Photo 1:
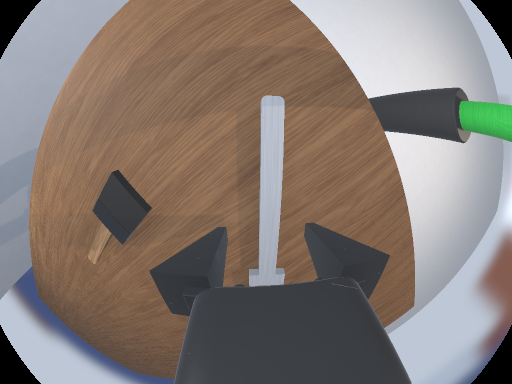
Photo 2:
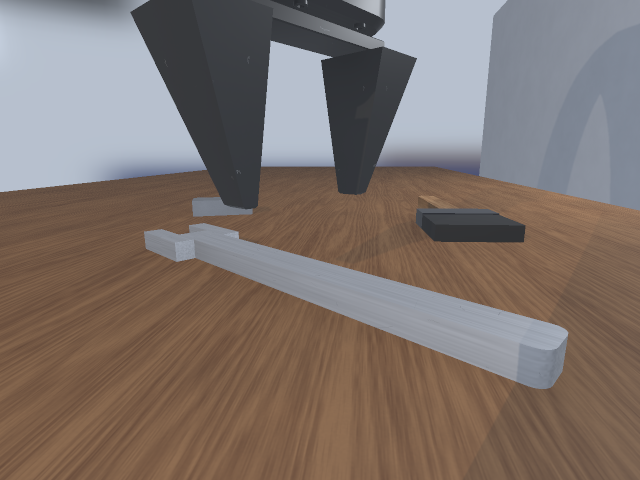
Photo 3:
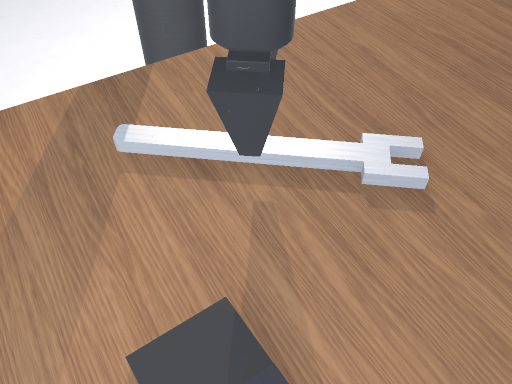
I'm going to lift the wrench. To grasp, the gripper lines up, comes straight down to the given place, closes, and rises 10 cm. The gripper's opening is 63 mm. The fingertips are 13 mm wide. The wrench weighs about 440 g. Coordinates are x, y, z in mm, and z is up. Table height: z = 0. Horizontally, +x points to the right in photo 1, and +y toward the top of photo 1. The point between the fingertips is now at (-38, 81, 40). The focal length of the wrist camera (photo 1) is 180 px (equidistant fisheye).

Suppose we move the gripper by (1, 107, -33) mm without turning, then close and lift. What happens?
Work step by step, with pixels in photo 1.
Open fingertips: (228, 98) and (301, 98)
Their height above the table: 6 mm
Way in: clear.
The fingers overlap it by 5 mm from their tips.
Width at the pads: 18 mm
Once gripped, the pads press on it head-on.
Weight: about 440 g
Center of mass: (268, 229), 123 mm horizontally from the middle of where it's gripped
That's more twist than the pads can resist.
Answer: It swings in the fingers, since they grip too far from its center of mass.

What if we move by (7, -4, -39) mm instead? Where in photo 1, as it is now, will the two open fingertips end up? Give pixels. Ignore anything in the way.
(239, 215) and (300, 212)

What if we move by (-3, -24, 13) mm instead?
(223, 265) and (300, 262)
